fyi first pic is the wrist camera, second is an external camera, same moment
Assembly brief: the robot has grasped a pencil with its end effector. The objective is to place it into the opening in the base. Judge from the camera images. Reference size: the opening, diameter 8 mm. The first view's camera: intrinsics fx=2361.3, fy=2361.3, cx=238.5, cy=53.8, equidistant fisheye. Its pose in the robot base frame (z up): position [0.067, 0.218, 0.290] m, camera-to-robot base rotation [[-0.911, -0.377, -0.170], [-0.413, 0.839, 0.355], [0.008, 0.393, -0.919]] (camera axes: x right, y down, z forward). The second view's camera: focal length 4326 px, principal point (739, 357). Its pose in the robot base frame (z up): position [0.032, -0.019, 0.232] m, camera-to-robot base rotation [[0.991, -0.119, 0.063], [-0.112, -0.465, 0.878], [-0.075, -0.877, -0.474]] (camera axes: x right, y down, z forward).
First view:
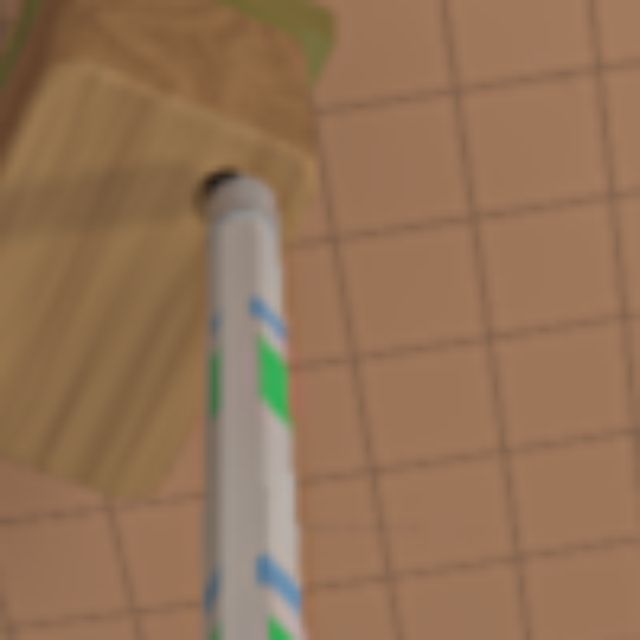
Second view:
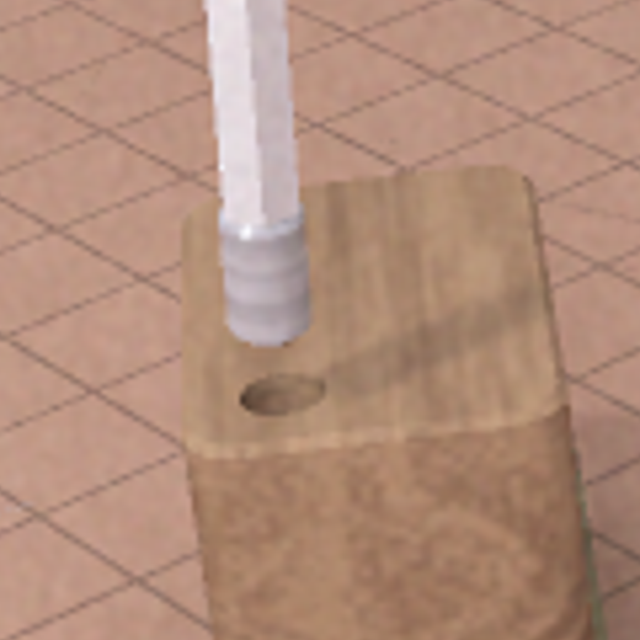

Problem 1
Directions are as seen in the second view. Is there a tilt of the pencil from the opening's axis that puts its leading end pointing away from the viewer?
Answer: Yes
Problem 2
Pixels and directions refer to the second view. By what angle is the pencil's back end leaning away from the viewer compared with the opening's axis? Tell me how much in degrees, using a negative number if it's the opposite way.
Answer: -7
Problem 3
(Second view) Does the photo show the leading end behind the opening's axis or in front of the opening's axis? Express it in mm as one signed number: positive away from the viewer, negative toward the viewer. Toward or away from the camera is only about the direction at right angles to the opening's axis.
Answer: -4.2
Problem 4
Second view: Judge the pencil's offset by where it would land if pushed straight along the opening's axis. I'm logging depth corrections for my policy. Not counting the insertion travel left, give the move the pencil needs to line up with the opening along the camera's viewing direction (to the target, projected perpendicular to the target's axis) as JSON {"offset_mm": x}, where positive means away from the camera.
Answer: {"offset_mm": 4.2}
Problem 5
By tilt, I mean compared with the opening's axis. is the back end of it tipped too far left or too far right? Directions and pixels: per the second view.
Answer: right
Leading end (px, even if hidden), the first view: (242, 206)
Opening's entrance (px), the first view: (226, 200)
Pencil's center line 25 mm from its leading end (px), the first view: (244, 287)
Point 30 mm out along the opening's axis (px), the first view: (227, 329)
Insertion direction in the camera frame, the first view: [-0.01, -0.39, 0.92]
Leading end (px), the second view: (271, 329)
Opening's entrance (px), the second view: (283, 394)
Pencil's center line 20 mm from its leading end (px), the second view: (255, 138)
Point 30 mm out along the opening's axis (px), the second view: (240, 95)
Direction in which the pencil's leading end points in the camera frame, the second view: [0.00, 0.82, 0.57]
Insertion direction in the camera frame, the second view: [0.08, 0.88, 0.47]
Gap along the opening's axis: 8.9 mm
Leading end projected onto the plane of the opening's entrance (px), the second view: (283, 416)
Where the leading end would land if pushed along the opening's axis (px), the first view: (241, 171)
